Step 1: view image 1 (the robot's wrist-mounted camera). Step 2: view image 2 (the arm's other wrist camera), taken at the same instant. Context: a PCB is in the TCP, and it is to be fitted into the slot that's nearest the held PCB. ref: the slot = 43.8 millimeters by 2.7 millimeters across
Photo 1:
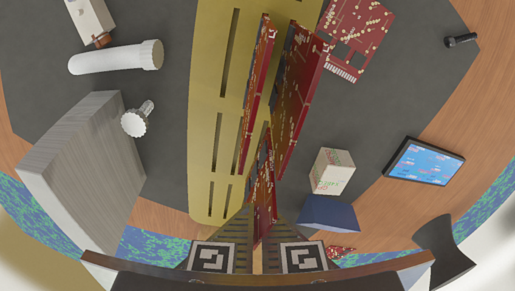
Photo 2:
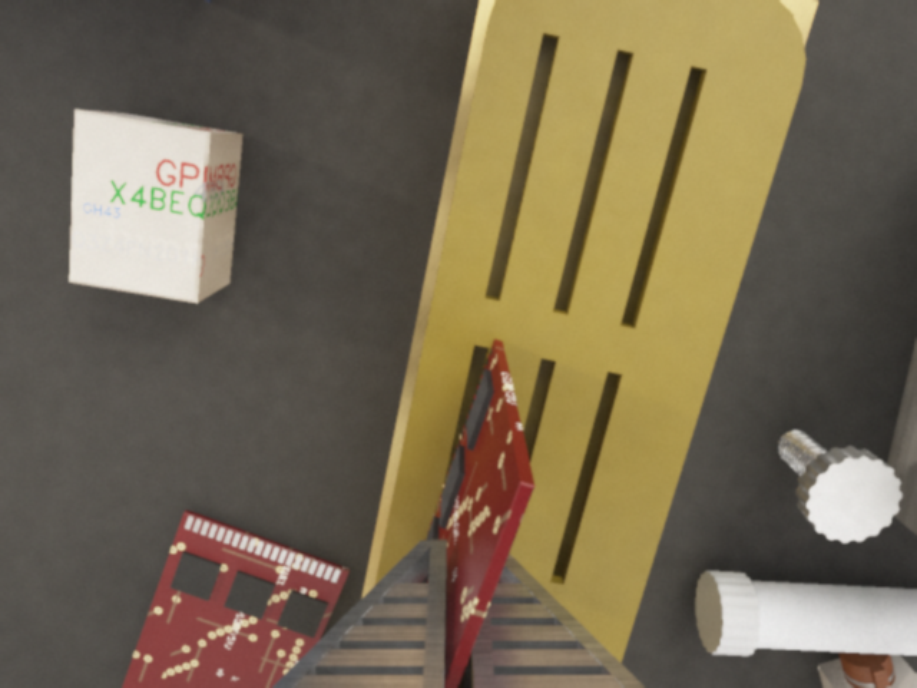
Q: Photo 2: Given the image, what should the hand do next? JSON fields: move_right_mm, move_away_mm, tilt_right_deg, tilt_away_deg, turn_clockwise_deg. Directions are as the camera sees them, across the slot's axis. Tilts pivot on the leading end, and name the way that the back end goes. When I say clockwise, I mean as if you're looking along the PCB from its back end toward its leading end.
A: {"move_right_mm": -0.8, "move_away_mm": 2.5, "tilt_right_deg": 0, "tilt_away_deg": 0, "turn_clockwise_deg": -6}
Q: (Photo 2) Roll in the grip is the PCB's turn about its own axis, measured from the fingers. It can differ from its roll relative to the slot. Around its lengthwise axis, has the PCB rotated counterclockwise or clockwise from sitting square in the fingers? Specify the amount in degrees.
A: Clockwise, 18°
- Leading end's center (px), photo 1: [256, 156]
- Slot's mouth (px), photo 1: [258, 152]
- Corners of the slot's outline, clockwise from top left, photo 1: [264, 120], [269, 121], [253, 178], [248, 177]
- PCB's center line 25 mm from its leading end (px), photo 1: [256, 188]
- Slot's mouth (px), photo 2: [456, 458]
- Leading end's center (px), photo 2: [461, 446]
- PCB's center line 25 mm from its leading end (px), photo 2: [461, 513]
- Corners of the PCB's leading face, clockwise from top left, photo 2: [493, 339], [502, 342], [431, 545], [423, 543]
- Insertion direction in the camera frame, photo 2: [0.00, -0.26, 0.96]
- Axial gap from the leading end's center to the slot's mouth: 0.5 mm
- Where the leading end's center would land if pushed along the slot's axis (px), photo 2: [461, 445]
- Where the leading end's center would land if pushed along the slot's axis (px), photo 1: [256, 155]
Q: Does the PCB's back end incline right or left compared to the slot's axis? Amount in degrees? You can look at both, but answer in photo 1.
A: 0°
